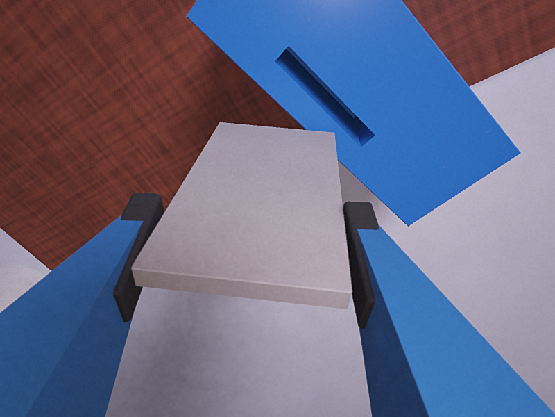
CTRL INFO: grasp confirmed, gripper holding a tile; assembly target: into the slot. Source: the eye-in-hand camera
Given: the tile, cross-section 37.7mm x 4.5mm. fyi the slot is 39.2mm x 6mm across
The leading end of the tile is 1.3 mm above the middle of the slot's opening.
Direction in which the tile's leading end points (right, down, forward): [0.09, -0.56, 0.82]

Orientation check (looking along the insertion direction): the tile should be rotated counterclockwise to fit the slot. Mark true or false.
False

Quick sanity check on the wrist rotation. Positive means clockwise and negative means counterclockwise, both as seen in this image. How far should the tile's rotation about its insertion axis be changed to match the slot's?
39.2°

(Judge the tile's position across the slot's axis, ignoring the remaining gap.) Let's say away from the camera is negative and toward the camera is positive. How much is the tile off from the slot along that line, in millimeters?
-12.0 mm
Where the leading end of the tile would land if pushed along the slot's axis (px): (276,132)

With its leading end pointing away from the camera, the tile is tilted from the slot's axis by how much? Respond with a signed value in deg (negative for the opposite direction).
0.0

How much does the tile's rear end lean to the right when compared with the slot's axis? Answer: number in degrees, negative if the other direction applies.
0.0
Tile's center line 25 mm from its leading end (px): (268,169)

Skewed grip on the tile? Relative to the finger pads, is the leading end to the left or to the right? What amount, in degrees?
5.6 degrees right
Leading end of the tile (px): (276,133)
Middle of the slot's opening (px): (327,100)
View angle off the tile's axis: 23.1 degrees

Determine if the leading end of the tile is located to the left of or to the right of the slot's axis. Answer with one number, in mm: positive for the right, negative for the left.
-15.2

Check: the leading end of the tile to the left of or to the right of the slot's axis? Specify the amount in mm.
15.2 mm left
